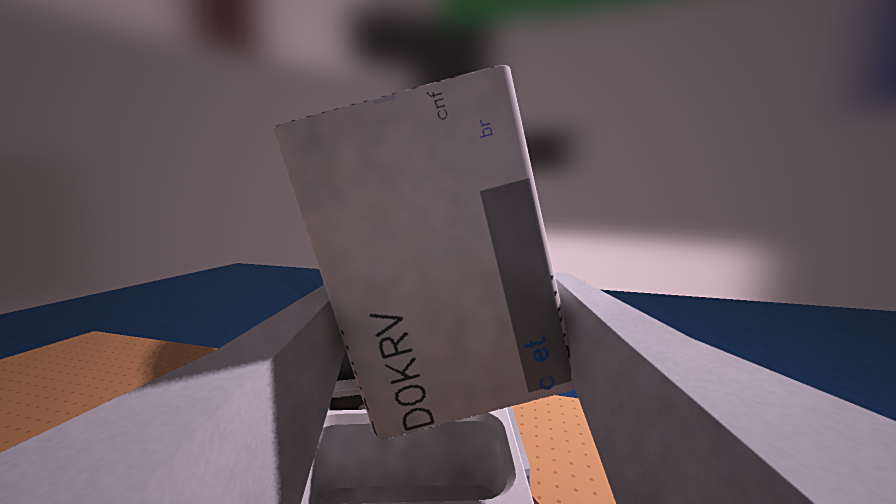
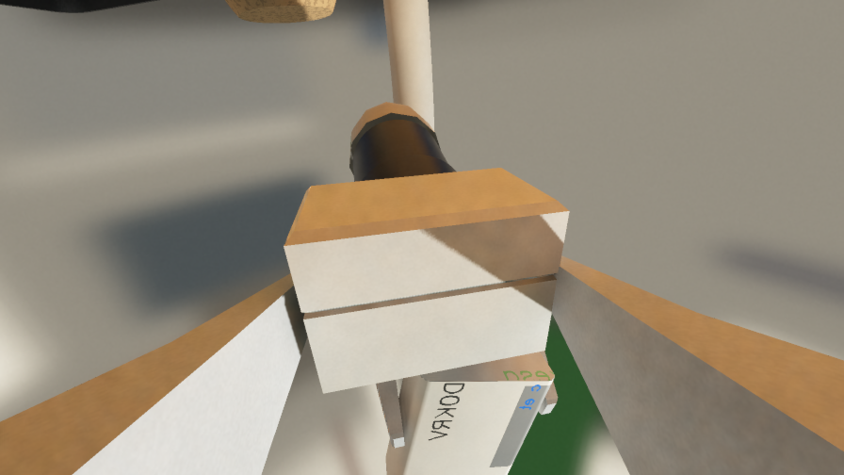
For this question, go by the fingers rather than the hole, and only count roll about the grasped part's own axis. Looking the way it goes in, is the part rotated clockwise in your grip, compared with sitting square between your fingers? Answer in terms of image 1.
No
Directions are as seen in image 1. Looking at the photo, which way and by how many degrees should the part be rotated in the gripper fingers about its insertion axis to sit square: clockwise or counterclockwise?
clockwise, 2°
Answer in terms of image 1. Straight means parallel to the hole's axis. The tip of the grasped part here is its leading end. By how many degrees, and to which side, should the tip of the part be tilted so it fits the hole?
13° to the left
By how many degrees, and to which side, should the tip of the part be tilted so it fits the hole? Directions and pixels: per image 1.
13° to the left
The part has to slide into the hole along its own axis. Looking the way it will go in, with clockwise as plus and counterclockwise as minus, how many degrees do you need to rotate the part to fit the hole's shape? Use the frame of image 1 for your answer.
+2°
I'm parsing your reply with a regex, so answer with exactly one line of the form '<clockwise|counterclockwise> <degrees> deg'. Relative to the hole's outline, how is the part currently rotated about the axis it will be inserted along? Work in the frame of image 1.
counterclockwise 2 deg
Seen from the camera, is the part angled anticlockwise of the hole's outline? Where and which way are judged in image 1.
Yes
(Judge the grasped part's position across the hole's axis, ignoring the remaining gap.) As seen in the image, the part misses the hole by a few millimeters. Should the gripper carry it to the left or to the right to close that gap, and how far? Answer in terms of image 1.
To the left, 18.6 mm
